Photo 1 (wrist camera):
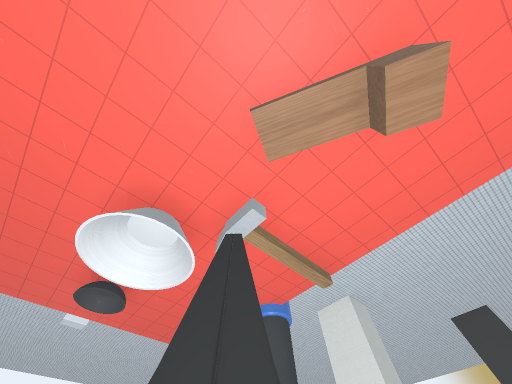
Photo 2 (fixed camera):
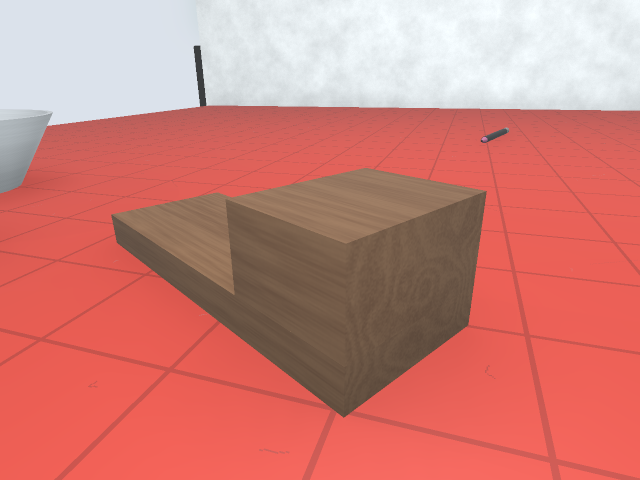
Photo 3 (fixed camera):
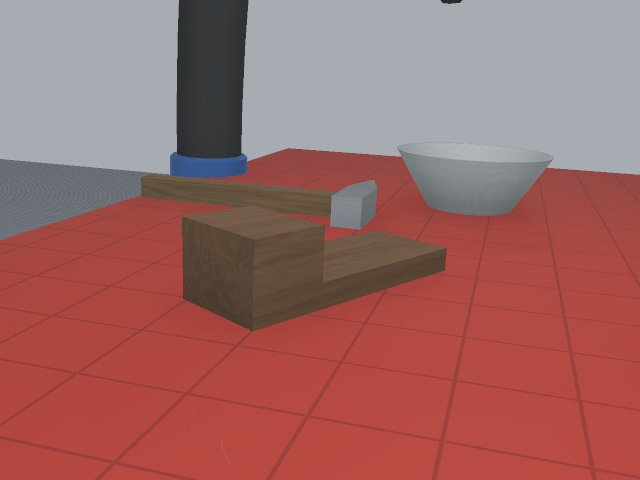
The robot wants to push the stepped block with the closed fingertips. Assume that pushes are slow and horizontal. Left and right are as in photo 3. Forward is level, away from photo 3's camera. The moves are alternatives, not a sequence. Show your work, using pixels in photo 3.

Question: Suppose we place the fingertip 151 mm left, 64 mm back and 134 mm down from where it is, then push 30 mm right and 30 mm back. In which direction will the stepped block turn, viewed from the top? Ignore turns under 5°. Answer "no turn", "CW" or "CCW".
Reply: Center of mass: (300, 263)
Path: (193, 225) to (238, 240)
Looking along the push, its line passes 35 mm right of the center of mass.
Pushing on the right turns it counterclockwise.
Answer: CCW

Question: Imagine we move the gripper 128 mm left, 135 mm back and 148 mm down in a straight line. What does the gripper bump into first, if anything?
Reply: Path of the gripper's tip: (451, 3) to (213, 289)
Height above the table: 167 mm to 18 mm
After 195 mm, a finger hits the stepped block at (258, 223).
Answer: The stepped block

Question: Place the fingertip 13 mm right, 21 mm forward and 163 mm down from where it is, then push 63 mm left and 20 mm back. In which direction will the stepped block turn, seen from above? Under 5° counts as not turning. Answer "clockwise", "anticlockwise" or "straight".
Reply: Center of mass: (300, 263)
Path: (443, 245) to (357, 249)
Looking along the push, its line passes 64 mm right of the center of mass.
Pushing on the right turns it counterclockwise.
Answer: anticlockwise

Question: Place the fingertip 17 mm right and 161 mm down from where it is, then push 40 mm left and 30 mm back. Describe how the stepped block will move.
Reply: Center of mass: (300, 263)
Path: (454, 251) to (401, 261)
The line of the push goes through the center of mass.
That leaves almost no lever to turn it.
Answer: It slides along with almost no turn.
